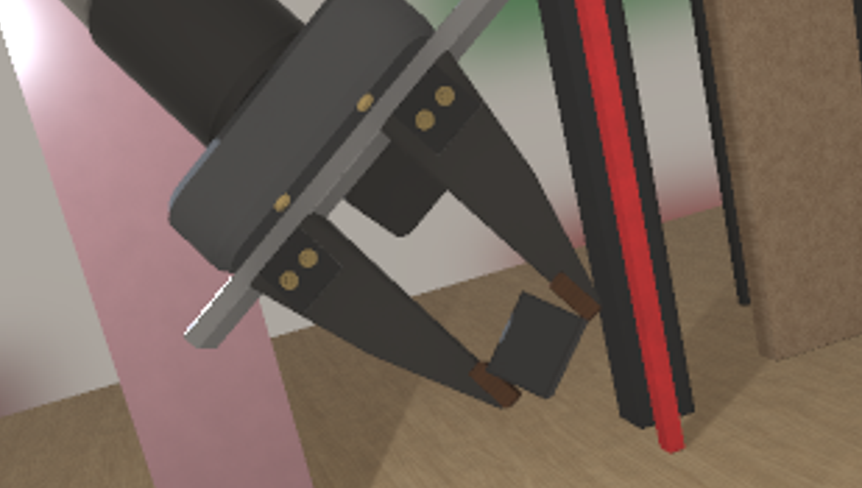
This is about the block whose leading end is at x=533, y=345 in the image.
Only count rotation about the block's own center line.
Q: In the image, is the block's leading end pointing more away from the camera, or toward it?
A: toward
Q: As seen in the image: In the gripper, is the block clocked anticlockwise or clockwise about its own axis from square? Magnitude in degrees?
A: anticlockwise, 17°
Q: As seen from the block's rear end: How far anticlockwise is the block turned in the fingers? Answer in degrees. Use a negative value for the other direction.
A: -17
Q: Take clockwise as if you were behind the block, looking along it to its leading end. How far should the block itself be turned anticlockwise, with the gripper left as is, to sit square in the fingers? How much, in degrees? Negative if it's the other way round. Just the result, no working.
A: +17
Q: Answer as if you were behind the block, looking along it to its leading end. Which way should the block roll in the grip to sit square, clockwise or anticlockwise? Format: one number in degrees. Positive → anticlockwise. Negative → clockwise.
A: +17
